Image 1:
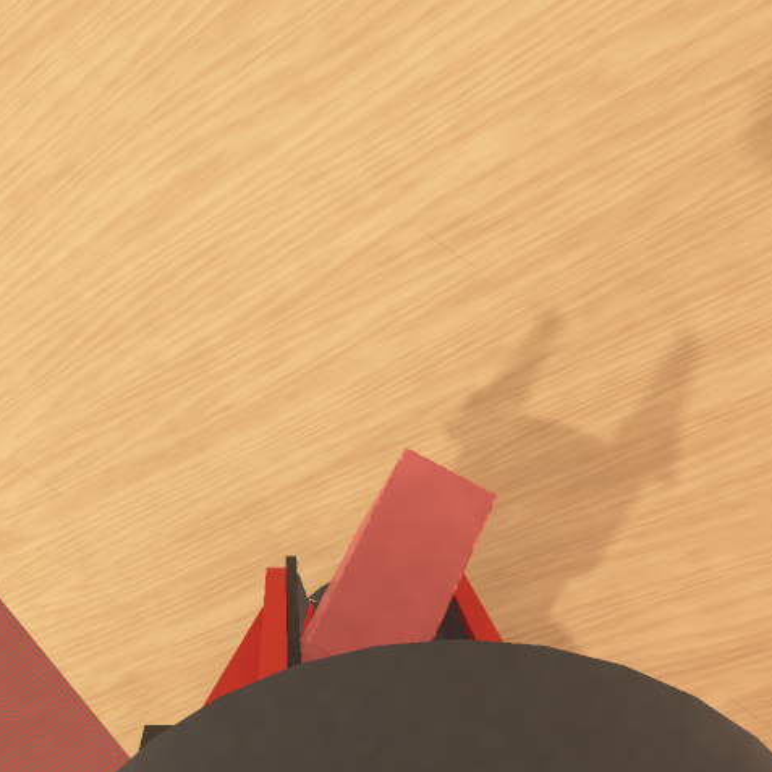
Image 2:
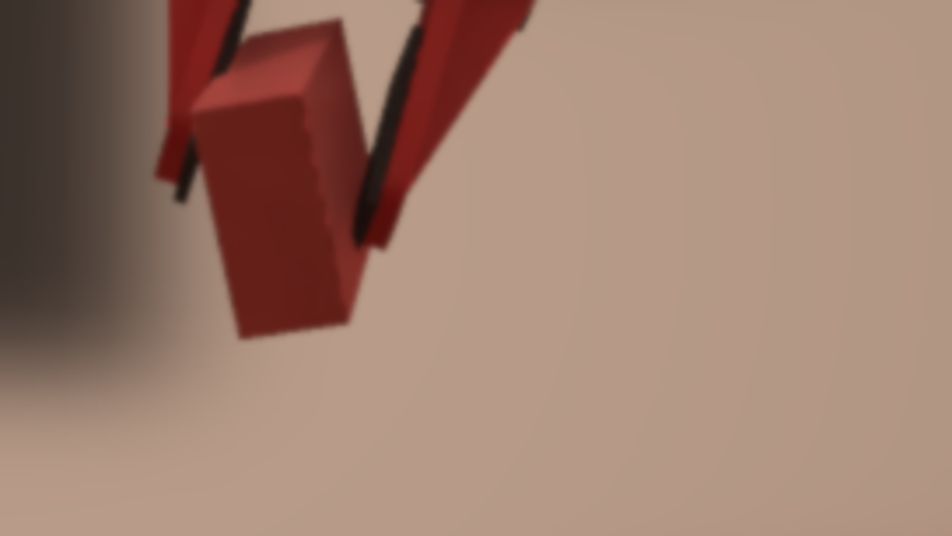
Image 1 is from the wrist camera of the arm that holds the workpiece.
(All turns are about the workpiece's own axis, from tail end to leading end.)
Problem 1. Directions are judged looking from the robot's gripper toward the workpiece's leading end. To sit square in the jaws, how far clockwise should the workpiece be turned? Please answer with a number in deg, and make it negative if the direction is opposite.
-29
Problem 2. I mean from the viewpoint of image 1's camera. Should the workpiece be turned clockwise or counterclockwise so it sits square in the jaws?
Counterclockwise
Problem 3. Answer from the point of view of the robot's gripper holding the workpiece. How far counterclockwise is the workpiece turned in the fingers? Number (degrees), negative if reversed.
-29
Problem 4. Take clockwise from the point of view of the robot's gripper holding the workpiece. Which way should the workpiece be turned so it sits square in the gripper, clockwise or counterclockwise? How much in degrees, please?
Counterclockwise, 29 degrees
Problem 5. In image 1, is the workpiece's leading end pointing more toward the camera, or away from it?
Away
